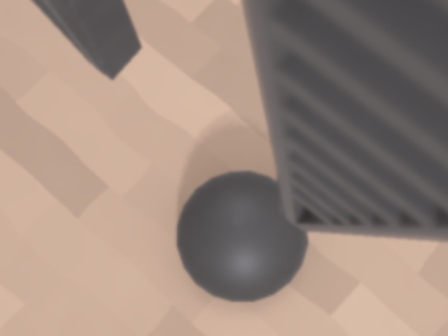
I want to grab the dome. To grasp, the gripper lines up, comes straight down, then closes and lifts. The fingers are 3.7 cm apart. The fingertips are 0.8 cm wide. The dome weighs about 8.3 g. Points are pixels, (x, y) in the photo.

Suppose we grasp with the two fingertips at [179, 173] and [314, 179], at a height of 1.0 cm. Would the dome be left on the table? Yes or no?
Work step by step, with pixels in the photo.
Way in: clear.
The fingers overlap it by 0.6 cm from their tips.
They meet a corner or a slope.
That's too steep for friction to hold.
Answer: Yes
